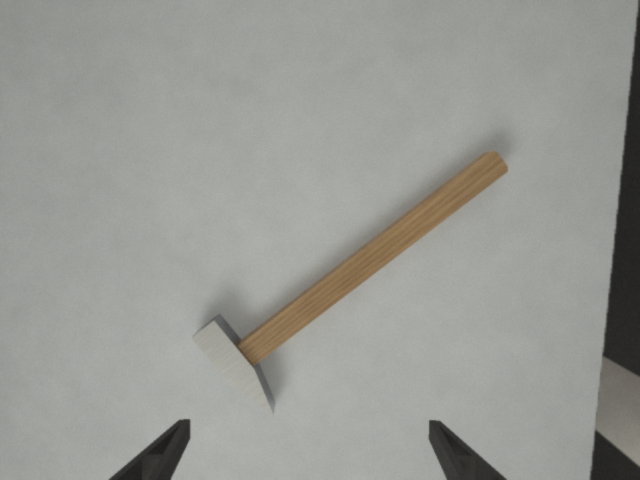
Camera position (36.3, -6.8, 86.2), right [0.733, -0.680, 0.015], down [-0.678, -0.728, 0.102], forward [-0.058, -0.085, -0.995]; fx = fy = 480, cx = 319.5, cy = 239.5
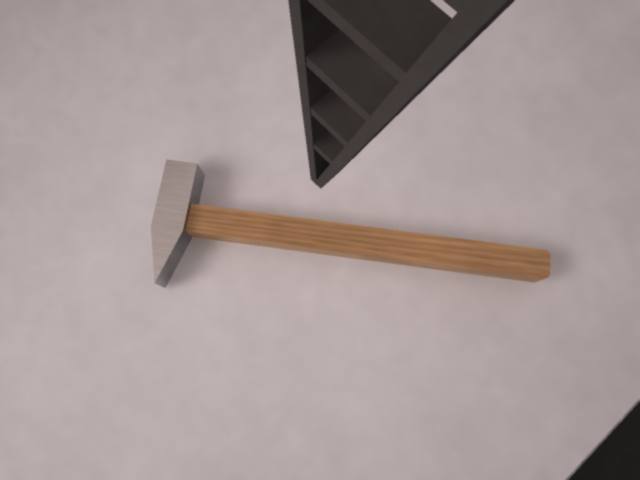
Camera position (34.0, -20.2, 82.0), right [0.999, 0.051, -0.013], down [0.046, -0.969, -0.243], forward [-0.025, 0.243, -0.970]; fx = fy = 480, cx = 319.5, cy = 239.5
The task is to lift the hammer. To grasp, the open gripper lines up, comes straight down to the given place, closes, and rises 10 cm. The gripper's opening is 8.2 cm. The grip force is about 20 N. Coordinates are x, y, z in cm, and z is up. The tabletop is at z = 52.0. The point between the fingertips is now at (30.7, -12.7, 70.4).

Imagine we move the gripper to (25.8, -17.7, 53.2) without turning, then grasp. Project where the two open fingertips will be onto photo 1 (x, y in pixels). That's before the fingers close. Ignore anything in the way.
(251, 403) and (366, 404)

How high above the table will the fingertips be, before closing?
1.2 cm

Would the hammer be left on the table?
Yes

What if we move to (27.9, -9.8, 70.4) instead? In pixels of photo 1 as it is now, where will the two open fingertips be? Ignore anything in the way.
(73, 424) and (313, 425)

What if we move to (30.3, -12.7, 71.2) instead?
(176, 447) and (425, 448)
